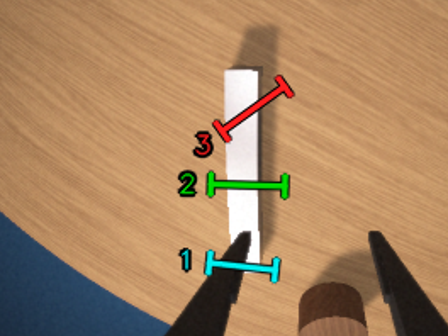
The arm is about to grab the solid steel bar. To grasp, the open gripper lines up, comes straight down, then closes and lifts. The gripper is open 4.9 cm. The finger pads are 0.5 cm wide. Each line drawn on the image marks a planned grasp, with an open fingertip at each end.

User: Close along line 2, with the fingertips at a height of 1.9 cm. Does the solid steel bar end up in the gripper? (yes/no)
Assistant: yes
